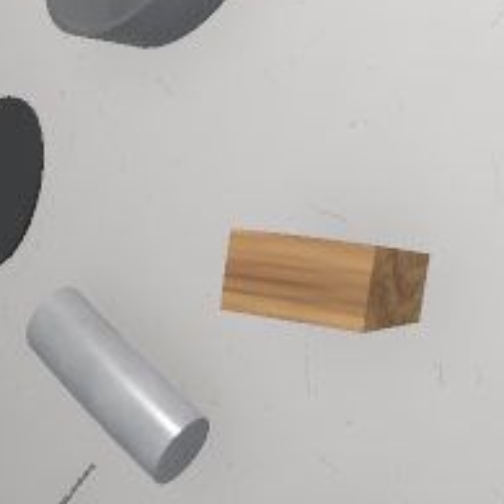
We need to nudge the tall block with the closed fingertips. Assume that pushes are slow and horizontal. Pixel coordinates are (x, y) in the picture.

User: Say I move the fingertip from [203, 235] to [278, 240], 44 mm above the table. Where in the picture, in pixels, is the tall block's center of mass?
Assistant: [331, 278]

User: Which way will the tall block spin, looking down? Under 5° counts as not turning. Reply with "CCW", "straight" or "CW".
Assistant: CW
